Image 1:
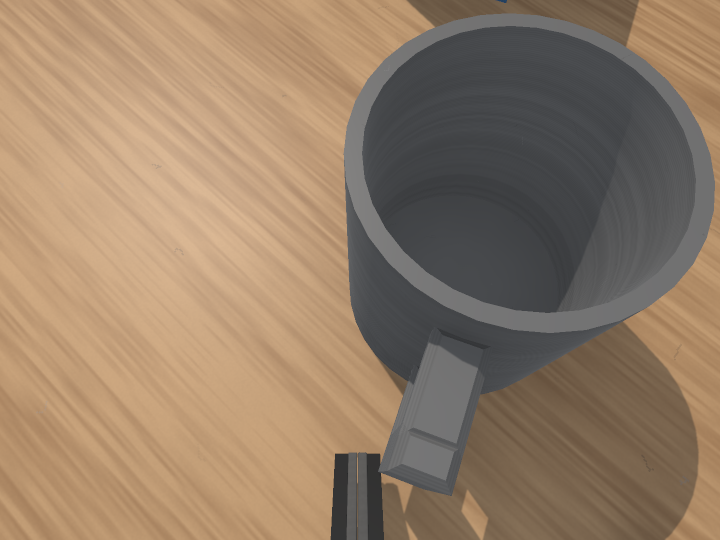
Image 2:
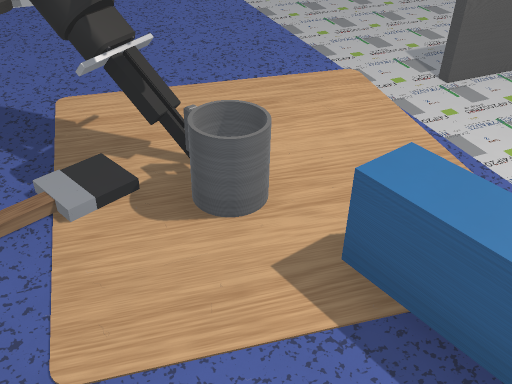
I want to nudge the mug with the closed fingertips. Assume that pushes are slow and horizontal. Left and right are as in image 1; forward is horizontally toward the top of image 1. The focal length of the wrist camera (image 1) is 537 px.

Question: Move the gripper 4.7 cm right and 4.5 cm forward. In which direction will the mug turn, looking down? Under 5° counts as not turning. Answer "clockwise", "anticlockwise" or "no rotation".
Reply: anticlockwise

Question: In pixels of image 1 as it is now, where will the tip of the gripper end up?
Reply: [511, 316]

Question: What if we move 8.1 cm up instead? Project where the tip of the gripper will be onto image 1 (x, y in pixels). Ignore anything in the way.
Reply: [357, 474]
